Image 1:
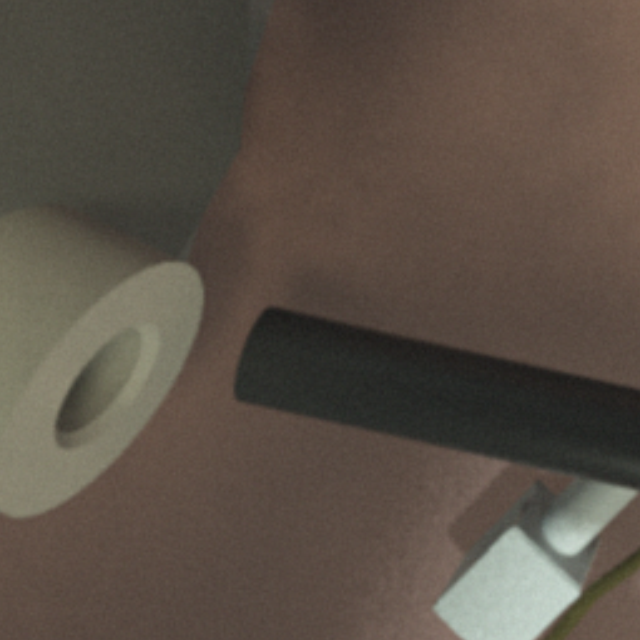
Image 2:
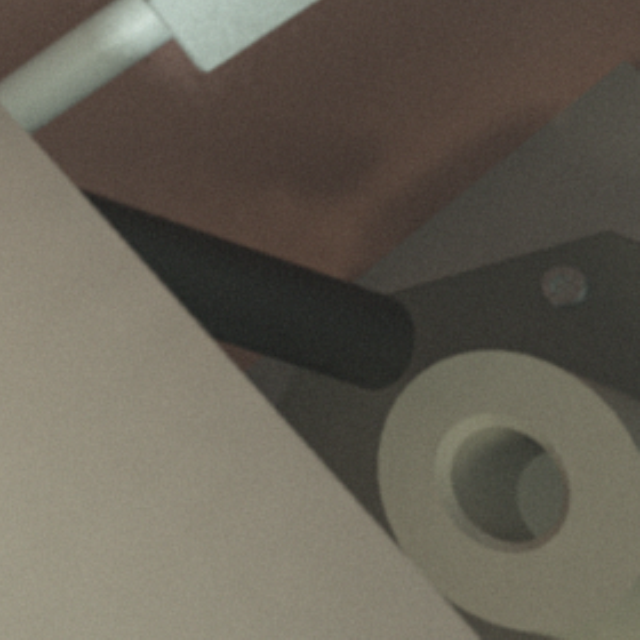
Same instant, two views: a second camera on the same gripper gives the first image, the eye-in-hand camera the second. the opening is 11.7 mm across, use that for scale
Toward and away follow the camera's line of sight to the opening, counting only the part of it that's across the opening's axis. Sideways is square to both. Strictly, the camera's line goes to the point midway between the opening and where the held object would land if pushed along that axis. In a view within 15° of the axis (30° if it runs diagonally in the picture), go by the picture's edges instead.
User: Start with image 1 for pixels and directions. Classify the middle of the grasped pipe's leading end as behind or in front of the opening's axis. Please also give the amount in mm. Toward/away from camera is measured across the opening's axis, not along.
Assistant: behind, 13 mm
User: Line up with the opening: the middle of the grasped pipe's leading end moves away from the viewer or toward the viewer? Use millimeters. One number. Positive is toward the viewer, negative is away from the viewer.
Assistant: 13
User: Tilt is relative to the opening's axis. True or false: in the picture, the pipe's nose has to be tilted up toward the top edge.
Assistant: True
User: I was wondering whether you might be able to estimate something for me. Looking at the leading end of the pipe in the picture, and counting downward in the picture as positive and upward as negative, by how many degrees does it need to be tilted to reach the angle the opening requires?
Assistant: -13°
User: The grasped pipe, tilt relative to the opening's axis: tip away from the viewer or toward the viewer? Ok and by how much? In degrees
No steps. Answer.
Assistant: toward, 2°
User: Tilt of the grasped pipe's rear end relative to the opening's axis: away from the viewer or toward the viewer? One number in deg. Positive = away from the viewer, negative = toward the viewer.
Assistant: 2
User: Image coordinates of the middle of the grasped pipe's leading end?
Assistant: [256, 353]
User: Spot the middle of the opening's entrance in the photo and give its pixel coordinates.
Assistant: [109, 384]
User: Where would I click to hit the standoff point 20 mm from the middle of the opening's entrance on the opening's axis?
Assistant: [273, 469]
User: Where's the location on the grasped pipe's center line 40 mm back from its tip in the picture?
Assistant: [578, 425]
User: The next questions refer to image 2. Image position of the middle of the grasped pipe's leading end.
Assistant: [377, 341]
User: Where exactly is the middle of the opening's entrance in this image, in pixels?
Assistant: [497, 480]
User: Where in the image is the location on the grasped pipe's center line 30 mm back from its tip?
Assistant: [158, 268]
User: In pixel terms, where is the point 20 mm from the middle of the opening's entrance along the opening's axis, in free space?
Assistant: [378, 443]
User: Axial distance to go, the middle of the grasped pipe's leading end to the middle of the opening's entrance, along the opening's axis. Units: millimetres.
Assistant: 7 mm
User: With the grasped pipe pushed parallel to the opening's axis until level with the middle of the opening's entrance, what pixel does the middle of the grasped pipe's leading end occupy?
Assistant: [413, 355]
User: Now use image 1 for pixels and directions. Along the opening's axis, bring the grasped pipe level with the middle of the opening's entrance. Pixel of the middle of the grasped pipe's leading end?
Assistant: [207, 328]
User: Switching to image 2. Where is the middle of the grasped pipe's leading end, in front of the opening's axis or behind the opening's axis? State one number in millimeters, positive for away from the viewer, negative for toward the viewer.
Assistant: 13
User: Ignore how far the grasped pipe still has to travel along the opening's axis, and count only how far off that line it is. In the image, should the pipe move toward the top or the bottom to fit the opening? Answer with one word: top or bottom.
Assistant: bottom
